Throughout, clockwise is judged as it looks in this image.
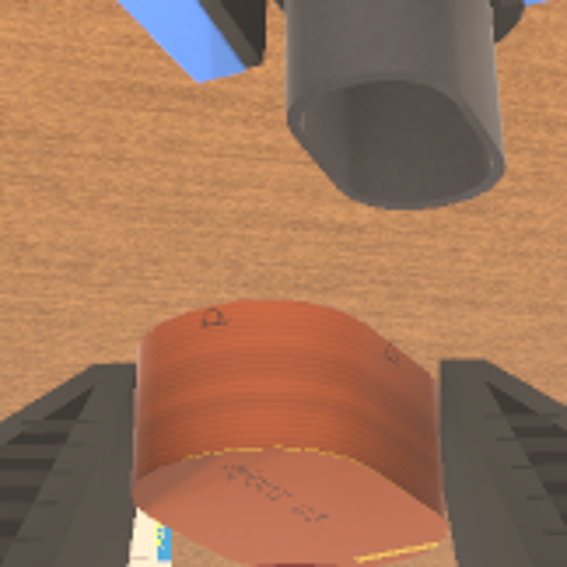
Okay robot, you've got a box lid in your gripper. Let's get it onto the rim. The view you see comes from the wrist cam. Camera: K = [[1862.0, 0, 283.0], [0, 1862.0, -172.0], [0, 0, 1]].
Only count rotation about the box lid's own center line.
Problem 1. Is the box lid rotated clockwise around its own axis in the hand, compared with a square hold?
no

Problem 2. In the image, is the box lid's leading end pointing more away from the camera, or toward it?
away
